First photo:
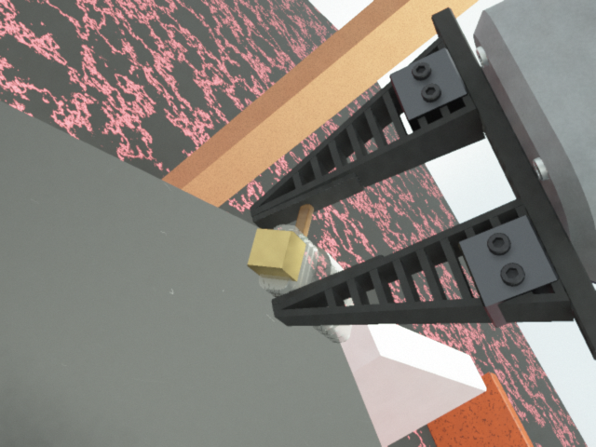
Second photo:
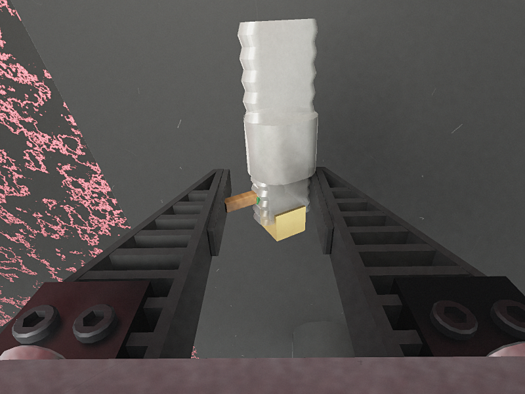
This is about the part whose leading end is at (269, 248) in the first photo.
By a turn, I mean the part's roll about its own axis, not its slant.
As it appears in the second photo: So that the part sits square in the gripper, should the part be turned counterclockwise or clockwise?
clockwise
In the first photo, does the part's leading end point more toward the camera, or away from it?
toward
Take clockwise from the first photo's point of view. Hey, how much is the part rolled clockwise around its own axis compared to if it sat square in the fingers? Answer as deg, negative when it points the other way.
29
